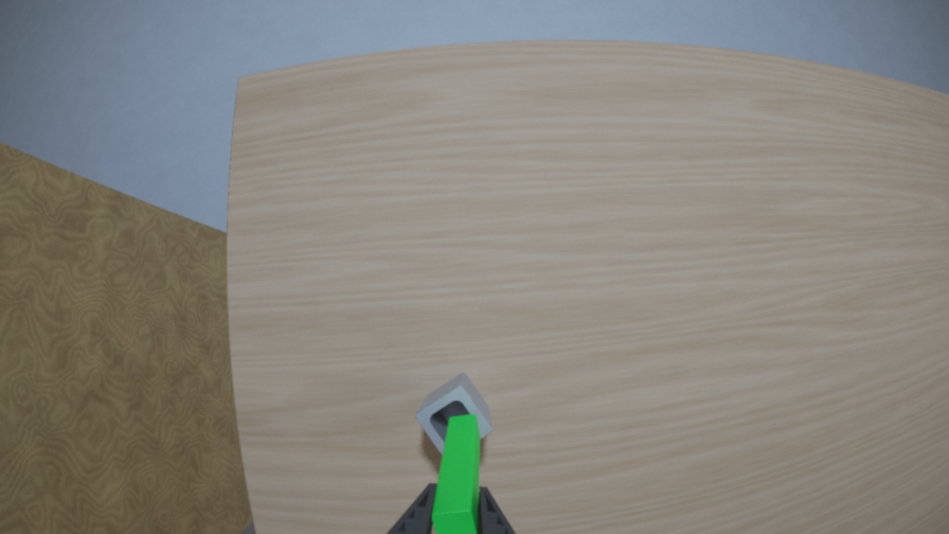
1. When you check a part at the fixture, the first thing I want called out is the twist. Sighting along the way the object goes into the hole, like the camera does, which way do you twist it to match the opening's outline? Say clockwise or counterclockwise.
counterclockwise

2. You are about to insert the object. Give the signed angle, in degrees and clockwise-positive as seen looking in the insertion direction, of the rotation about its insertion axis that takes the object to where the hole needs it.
-24.4°

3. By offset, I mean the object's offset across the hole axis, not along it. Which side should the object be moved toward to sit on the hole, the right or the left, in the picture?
left

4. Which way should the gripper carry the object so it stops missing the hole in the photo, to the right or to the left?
It should carry it to the left.

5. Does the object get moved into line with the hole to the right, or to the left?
left

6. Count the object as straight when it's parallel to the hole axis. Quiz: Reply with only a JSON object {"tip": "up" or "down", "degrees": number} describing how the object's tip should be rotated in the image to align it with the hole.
{"tip": "down", "degrees": 12.0}

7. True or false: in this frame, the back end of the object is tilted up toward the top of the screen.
False

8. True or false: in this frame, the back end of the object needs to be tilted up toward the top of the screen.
True

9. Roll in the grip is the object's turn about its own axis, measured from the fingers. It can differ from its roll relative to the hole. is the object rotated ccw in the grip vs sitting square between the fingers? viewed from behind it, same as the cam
yes

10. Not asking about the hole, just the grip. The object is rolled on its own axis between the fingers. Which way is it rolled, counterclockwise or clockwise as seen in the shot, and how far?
Counterclockwise, 13.9°

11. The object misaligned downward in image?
Yes

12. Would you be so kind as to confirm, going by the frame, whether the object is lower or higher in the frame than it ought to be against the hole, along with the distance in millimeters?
Lower, 2.0 mm

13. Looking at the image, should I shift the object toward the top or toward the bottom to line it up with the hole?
Shift it toward the top of the image.
